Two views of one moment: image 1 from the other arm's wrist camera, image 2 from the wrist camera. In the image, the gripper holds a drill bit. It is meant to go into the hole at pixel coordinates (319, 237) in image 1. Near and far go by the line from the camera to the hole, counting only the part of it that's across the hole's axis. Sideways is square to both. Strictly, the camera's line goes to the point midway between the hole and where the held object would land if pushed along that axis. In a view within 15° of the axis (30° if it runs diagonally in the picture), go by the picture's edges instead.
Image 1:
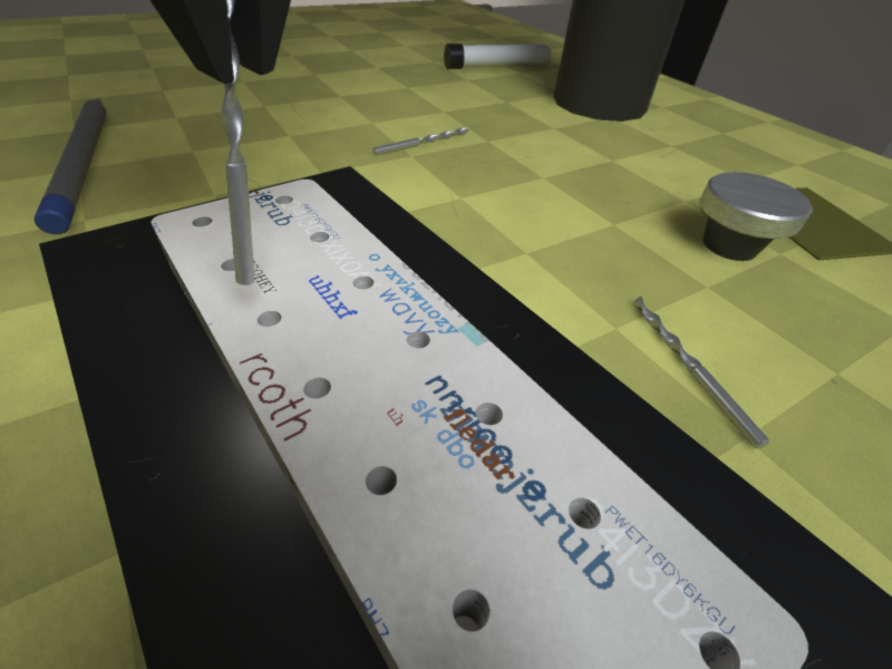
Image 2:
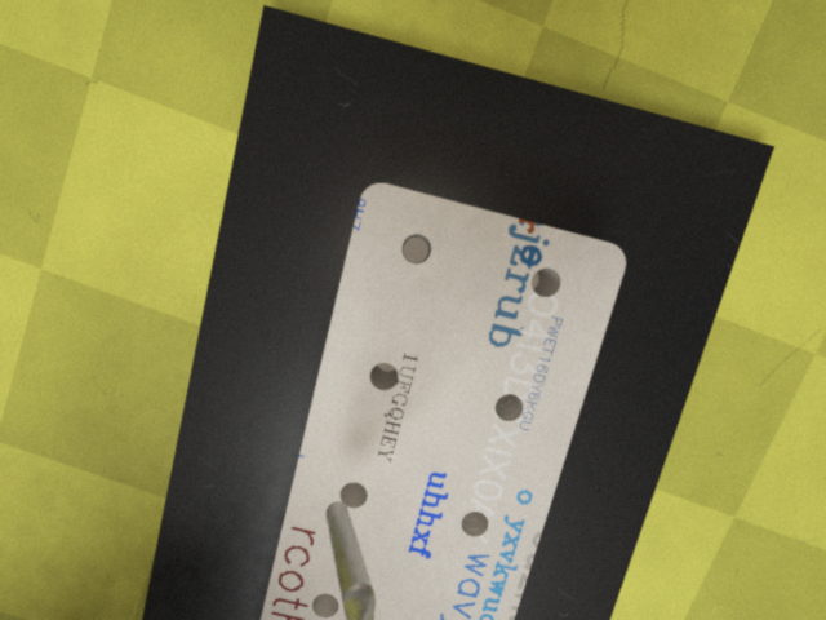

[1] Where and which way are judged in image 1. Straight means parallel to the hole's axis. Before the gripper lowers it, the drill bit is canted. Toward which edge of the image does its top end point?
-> Right

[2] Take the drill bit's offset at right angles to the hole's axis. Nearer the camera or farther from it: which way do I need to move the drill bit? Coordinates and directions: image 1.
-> Farther from it.

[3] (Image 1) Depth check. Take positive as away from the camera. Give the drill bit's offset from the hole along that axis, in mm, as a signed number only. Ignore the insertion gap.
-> -35

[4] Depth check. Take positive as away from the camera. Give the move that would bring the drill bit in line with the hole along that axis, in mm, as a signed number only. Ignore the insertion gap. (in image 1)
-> +35

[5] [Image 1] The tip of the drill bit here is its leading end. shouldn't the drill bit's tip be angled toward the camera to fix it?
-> no

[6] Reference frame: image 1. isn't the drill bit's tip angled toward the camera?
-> yes

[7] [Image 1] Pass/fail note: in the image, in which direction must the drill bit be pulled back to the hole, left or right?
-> Right
